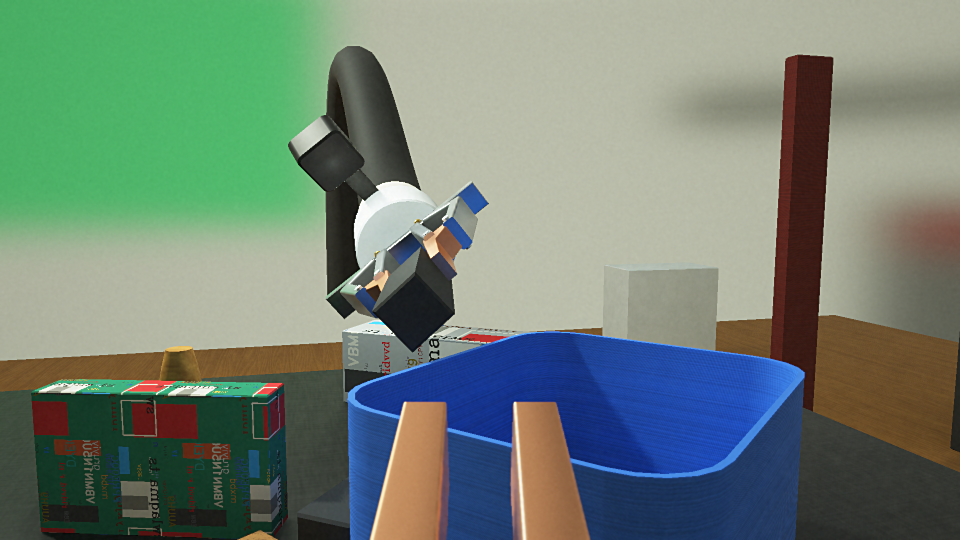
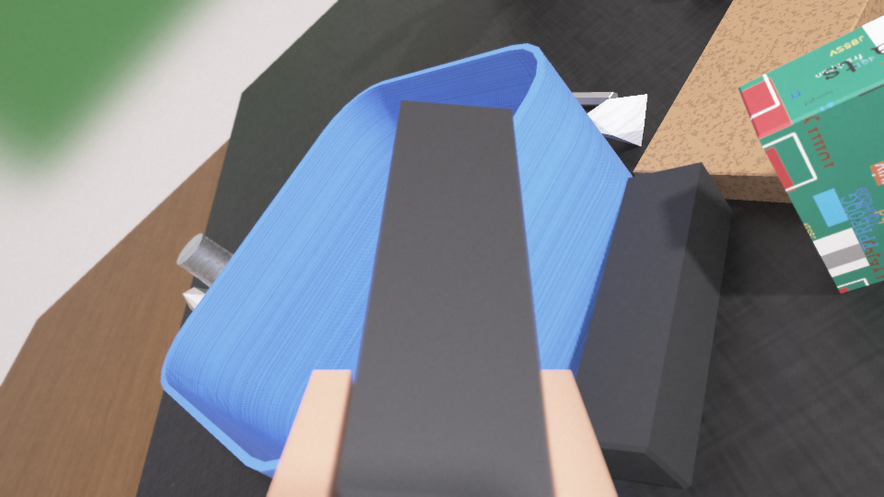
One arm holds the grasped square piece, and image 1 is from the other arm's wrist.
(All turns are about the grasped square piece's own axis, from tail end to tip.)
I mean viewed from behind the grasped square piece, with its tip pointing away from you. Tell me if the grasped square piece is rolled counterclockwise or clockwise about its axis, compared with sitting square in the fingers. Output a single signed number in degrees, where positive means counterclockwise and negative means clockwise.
-4
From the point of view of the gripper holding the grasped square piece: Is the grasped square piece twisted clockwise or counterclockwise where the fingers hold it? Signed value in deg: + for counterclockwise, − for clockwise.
-4
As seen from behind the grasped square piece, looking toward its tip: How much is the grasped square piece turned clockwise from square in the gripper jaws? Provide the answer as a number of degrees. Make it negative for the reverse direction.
4
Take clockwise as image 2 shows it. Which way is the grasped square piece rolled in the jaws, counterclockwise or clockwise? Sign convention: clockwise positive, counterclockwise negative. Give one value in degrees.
4
